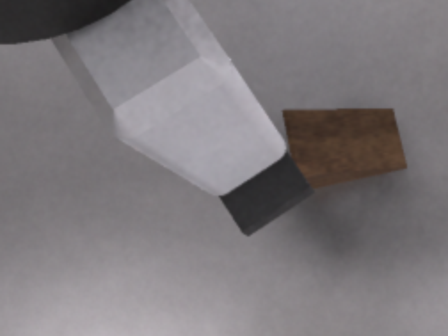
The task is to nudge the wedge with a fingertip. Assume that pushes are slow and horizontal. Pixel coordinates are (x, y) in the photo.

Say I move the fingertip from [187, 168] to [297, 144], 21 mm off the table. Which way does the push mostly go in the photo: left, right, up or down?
right

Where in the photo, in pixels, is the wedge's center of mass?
[334, 146]

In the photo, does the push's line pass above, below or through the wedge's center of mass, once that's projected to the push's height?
Through it

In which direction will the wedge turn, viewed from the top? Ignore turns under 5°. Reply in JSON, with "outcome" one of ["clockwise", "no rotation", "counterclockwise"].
{"outcome": "no rotation"}
